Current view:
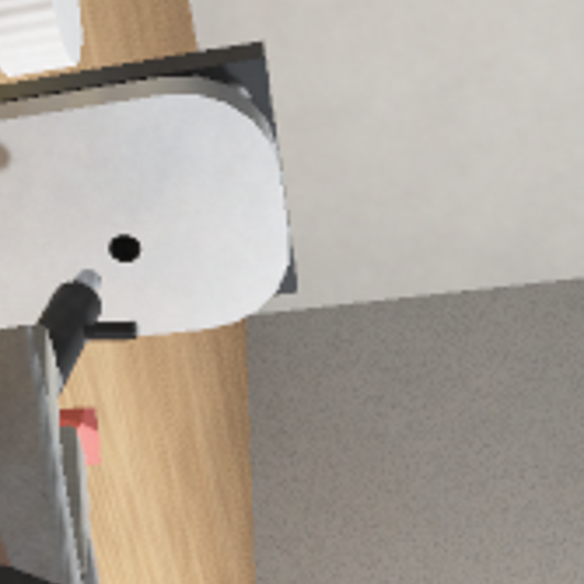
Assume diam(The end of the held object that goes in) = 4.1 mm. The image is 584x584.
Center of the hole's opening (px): [124, 248]
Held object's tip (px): [89, 280]
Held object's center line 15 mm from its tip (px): [63, 329]
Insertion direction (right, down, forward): [0.15, -0.55, 0.82]
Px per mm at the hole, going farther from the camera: 5.5
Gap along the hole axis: 9.8 mm
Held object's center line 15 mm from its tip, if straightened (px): [79, 339]
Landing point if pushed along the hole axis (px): [95, 247]
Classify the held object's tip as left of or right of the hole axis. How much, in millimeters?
Left, 4.6 mm
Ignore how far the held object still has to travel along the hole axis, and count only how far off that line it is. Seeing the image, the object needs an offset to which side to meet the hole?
The right
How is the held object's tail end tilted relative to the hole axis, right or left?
Left
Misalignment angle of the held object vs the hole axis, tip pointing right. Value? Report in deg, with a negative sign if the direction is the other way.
9
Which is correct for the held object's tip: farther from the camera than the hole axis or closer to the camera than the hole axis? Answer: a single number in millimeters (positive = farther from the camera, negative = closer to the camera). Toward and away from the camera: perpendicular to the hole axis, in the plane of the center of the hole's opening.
0.5
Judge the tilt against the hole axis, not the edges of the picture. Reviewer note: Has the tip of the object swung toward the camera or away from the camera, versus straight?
The tip has swung 4° away from the camera.
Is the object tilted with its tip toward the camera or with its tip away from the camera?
It's tilted 4° with its tip away from the camera.
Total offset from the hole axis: 4.6 mm
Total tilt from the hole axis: 10°
